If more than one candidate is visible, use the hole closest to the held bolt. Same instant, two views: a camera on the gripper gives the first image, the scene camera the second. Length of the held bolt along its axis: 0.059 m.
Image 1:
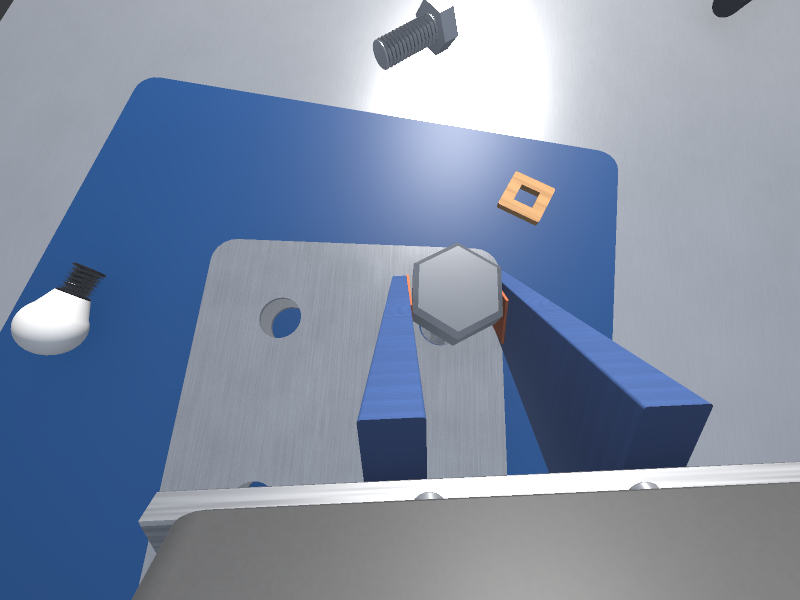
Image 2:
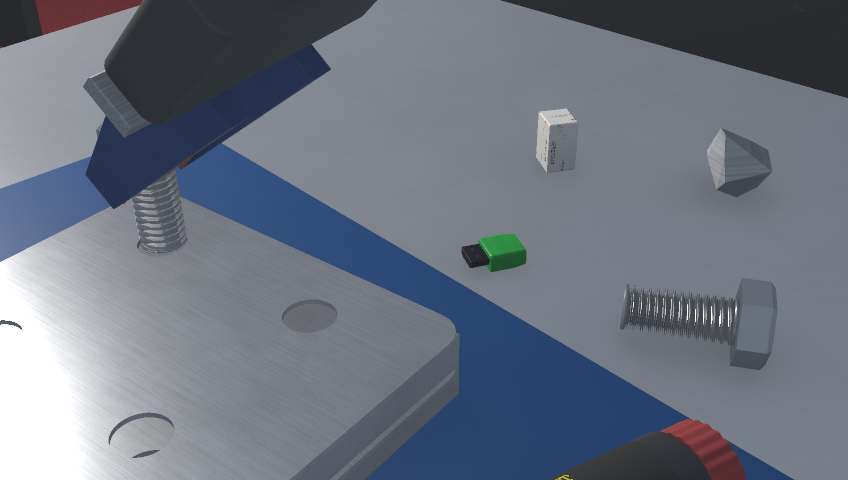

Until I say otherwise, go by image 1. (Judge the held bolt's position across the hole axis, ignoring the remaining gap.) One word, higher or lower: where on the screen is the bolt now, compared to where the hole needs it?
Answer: lower
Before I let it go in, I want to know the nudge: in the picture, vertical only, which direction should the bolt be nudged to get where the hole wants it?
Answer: Up
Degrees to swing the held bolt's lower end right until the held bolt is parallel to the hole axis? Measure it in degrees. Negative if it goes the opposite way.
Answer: 0
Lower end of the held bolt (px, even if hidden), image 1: [440, 326]
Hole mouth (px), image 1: [439, 324]
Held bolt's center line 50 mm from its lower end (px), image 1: [454, 294]
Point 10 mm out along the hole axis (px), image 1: [442, 319]
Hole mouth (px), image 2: [162, 242]
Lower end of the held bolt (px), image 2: [163, 241]
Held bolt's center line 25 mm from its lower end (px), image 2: [154, 190]
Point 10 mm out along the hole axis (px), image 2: [158, 223]
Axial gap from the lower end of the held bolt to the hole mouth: 1 mm
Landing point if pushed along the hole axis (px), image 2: [164, 243]
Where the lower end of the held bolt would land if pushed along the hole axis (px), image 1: [440, 326]
